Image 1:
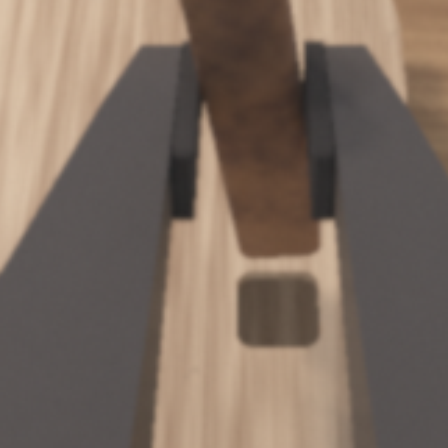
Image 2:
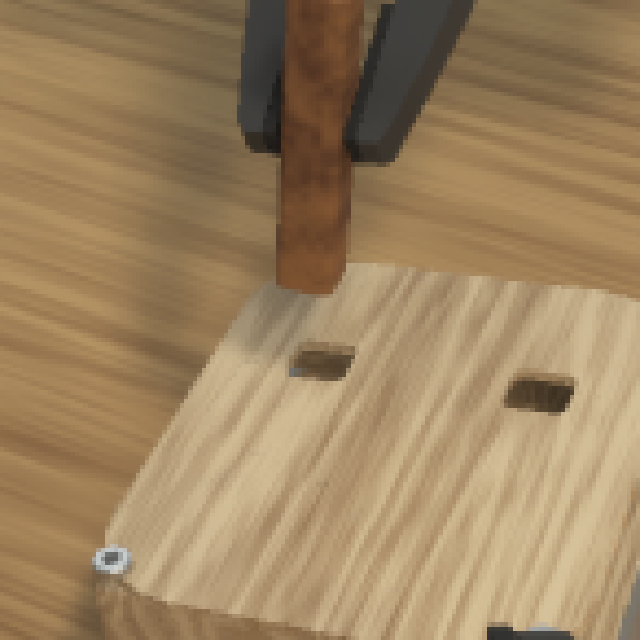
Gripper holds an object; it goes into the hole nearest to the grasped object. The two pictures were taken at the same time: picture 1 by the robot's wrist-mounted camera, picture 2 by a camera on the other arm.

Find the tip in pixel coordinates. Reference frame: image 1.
x=279, y=221
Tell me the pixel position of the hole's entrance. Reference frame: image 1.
x=278, y=308
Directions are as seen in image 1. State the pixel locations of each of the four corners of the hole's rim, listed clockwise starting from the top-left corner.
x=236, y=271, x=318, y=271, x=321, y=347, x=235, y=347
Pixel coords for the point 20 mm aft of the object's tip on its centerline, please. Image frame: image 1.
x=262, y=134
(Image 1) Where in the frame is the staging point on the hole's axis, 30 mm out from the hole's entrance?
x=281, y=192
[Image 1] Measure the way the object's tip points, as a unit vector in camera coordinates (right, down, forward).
[0.11, 0.67, 0.73]
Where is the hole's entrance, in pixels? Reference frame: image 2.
x=321, y=360
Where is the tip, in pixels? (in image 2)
x=310, y=275
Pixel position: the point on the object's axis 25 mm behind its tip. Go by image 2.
x=317, y=154
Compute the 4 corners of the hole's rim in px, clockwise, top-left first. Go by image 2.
x=301, y=339, x=360, y=347, x=341, y=383, x=280, y=374
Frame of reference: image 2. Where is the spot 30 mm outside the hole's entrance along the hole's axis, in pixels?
x=310, y=221
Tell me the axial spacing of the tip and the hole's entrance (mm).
20
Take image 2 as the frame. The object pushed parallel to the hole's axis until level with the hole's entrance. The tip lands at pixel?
x=317, y=366
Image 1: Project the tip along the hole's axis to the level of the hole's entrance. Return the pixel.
x=277, y=296
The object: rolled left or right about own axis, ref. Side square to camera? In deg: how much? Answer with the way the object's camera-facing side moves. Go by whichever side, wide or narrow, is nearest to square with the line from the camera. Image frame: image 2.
Hard to tell from this view: probably between 25 degrees left and 6 degrees right. A closer look or another angle would help.
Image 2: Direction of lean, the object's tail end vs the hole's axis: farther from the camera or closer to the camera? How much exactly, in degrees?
2 degrees closer
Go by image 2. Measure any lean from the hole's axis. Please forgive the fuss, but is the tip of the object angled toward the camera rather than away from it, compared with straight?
No
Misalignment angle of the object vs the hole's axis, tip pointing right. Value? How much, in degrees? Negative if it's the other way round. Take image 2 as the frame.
-6
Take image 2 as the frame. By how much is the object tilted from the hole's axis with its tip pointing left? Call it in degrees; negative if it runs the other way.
6
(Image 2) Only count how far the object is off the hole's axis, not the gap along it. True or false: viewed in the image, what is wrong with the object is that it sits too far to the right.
False
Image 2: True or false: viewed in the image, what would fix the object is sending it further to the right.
True
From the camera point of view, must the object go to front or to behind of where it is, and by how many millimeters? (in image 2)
To behind, 2 mm
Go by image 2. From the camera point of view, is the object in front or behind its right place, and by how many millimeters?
In front, 2 mm
